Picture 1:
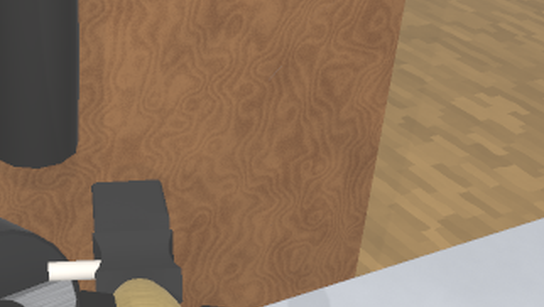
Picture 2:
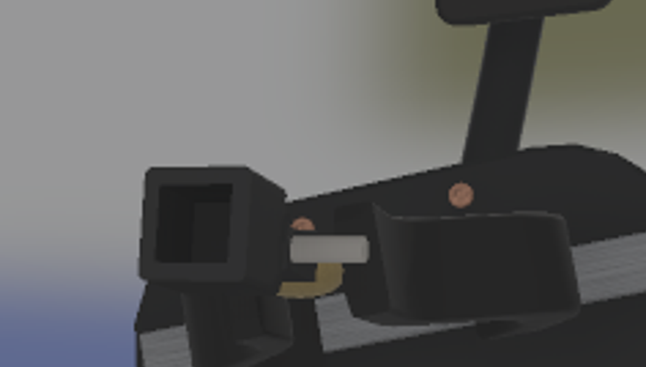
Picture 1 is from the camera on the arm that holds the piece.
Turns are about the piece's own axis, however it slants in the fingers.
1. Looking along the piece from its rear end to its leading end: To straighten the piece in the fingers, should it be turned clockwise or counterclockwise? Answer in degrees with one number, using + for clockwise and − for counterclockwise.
13
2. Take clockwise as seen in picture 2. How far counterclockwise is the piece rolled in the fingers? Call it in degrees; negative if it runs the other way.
-13
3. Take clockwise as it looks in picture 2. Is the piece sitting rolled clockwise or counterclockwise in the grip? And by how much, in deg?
clockwise, 13 degrees
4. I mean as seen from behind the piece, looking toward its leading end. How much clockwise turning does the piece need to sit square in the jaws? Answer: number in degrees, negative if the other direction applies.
13
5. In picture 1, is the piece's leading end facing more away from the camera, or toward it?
away
